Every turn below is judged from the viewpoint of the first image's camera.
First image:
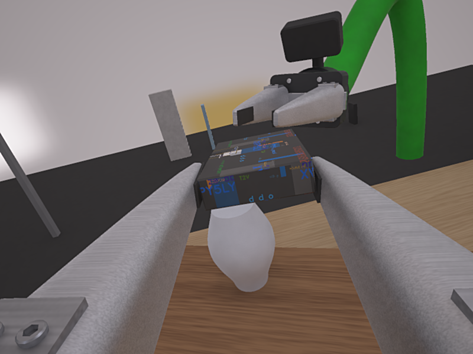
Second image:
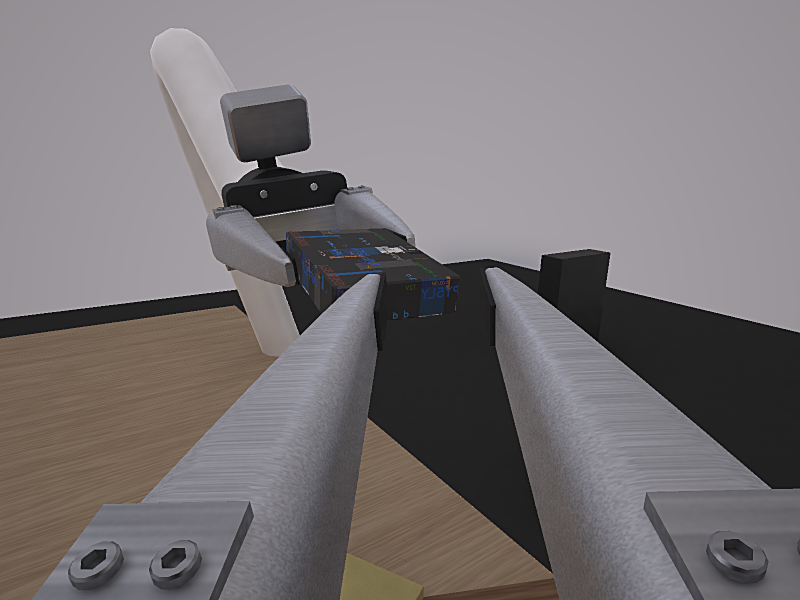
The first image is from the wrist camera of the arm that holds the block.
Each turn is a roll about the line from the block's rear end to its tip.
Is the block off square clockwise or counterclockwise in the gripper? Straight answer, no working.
Counterclockwise
